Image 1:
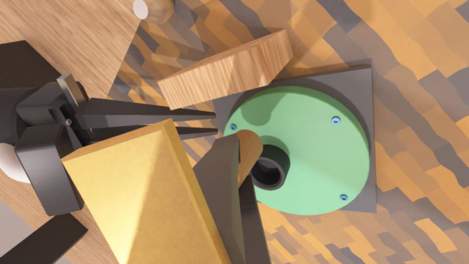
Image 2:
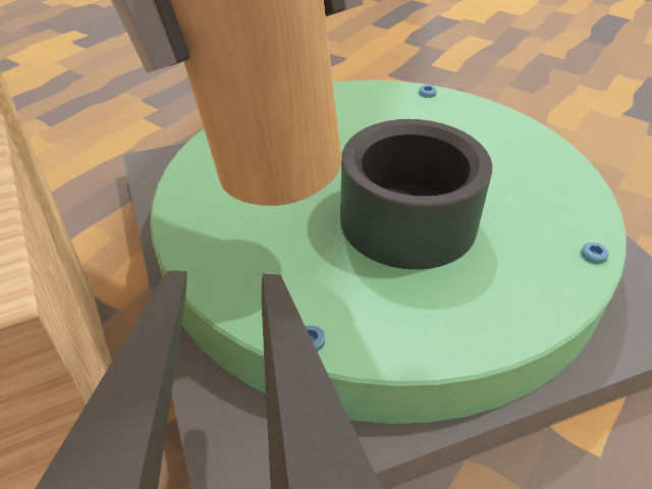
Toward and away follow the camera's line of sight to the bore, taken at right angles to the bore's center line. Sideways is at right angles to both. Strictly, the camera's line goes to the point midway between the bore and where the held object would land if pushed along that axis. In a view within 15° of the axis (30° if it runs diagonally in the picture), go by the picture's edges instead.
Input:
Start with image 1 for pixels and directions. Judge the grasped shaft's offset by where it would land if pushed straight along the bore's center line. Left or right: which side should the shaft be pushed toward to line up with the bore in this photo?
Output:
right
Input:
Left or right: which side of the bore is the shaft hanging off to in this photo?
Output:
left
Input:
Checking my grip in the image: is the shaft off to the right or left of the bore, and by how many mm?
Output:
Left, 26 mm
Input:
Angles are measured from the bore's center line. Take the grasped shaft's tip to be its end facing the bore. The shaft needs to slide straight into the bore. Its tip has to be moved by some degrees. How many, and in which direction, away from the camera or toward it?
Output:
6 degrees, toward the camera.
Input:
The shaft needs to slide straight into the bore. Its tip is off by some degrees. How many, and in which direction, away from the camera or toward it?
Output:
6 degrees, away from the camera.
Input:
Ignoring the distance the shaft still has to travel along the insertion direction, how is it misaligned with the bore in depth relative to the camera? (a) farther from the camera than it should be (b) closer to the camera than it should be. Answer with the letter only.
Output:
b
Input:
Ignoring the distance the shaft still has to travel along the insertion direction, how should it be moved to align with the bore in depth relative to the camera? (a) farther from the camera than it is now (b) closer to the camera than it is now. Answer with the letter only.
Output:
a
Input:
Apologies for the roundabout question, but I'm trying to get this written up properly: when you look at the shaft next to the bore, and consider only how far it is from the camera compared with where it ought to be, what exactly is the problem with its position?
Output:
It's too close to the camera
